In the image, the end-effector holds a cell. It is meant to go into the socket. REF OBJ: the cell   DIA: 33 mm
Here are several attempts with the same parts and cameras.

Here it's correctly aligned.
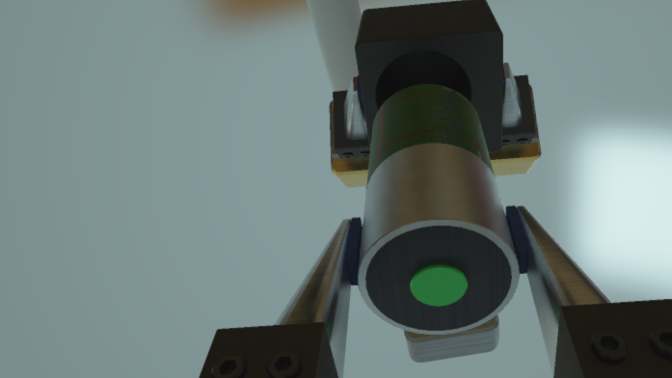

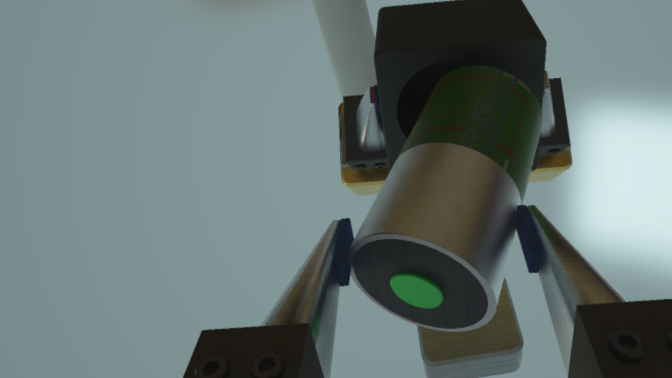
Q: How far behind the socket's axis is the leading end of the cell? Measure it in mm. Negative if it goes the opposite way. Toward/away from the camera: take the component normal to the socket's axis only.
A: -0.2

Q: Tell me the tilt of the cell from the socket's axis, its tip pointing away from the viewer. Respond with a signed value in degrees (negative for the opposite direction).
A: -3

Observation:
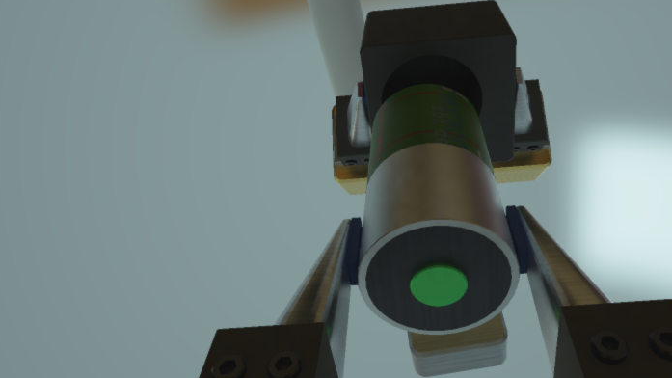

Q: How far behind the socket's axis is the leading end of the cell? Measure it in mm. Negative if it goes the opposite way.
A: +1.7

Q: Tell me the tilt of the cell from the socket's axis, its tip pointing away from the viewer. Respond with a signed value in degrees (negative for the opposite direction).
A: 0

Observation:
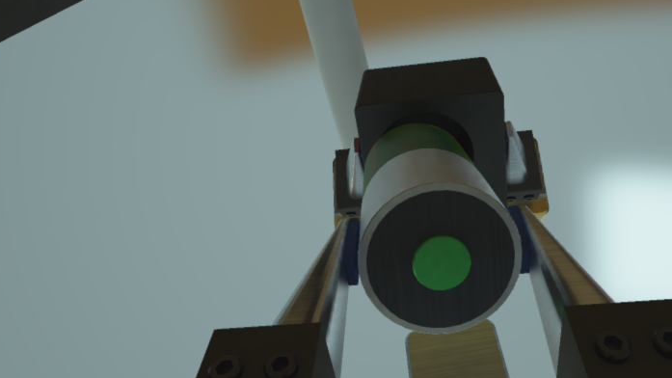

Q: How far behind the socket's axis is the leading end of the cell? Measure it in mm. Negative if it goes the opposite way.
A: -1.9

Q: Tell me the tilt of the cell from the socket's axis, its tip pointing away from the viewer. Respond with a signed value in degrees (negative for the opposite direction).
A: +13

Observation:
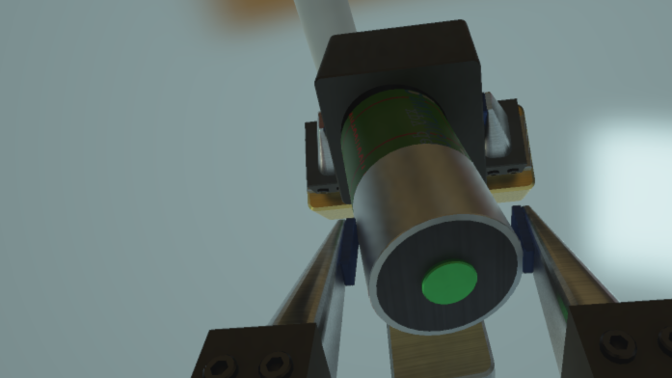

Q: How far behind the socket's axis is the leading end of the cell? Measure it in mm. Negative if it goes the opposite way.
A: 0.0

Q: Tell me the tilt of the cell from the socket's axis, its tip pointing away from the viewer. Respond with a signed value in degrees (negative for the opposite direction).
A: +2

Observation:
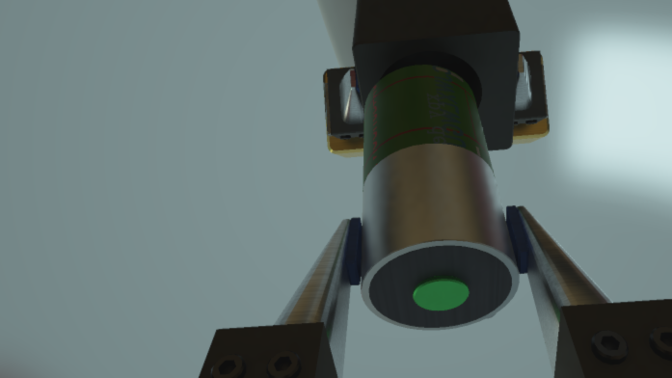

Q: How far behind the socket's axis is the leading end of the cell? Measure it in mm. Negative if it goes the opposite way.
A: -2.9

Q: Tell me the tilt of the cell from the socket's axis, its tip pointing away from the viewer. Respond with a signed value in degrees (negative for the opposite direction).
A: +1

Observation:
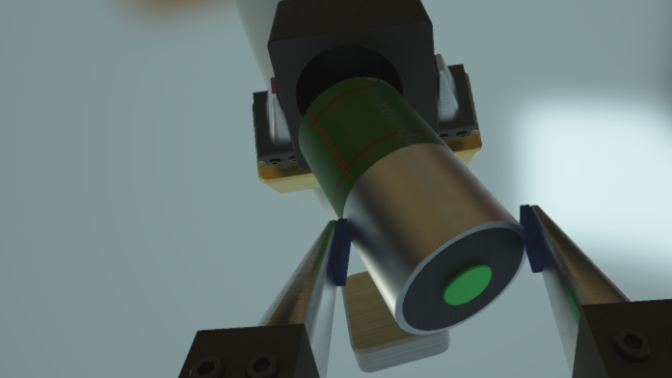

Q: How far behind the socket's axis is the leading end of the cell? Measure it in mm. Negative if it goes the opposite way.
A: +2.1

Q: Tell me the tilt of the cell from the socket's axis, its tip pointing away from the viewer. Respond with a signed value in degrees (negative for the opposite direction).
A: -6
